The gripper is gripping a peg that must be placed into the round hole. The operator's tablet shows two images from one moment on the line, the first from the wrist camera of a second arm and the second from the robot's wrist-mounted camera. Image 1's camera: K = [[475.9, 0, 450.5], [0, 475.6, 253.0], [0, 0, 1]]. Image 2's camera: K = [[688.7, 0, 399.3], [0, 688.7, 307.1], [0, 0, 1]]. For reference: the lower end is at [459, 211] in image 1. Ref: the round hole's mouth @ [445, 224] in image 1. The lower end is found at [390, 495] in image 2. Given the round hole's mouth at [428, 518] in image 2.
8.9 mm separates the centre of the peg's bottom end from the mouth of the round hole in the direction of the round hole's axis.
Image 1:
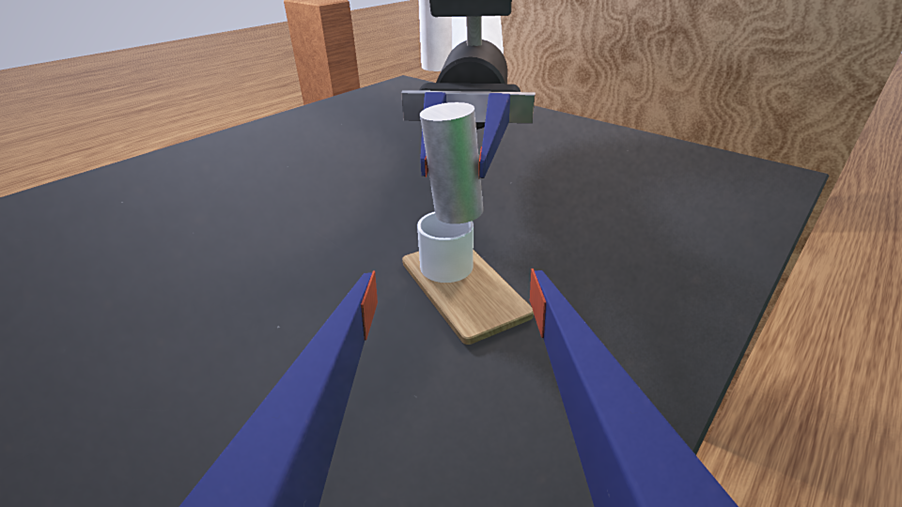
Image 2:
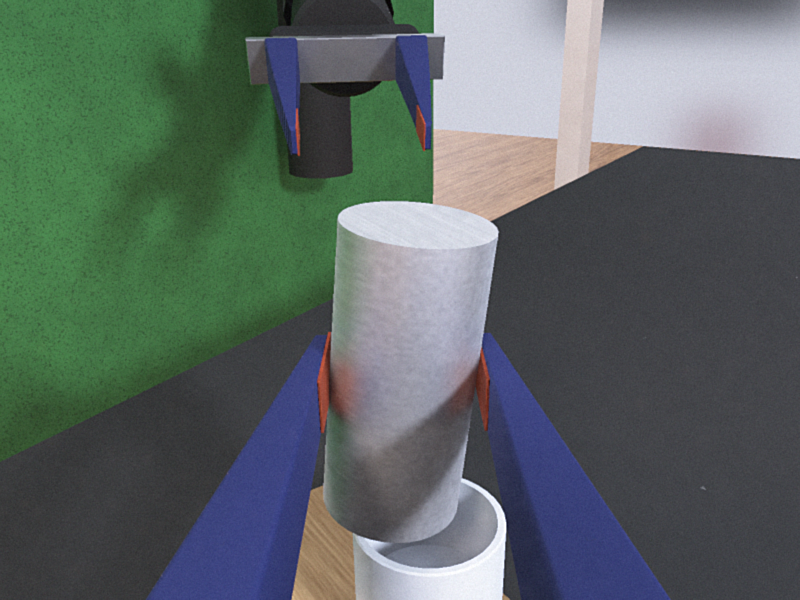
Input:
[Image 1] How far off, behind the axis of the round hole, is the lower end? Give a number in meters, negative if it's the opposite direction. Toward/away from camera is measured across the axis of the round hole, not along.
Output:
+0.0013
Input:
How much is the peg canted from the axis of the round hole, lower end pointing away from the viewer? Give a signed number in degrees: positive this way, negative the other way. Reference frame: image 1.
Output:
-1
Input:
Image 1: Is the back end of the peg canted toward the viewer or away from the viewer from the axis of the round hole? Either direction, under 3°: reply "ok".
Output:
ok
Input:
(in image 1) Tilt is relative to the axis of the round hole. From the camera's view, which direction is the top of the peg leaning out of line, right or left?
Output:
Left
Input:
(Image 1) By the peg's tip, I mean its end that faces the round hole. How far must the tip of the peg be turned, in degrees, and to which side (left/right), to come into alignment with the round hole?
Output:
6 degrees, left
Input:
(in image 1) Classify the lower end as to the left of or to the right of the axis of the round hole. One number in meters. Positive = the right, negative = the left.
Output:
+0.0094
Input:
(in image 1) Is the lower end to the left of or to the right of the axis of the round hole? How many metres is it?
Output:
right, 0.0094 m
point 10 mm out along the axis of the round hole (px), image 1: [445, 211]
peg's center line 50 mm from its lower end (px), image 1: [450, 139]
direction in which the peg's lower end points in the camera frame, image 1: [0.12, 0.82, 0.55]
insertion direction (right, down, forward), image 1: [0.02, 0.82, 0.58]
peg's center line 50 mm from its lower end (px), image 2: [410, 302]
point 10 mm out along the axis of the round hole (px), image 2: [428, 484]
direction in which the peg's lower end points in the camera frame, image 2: [-0.09, 0.91, 0.39]
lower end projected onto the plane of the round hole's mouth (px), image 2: [391, 525]
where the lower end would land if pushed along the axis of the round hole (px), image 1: [459, 223]
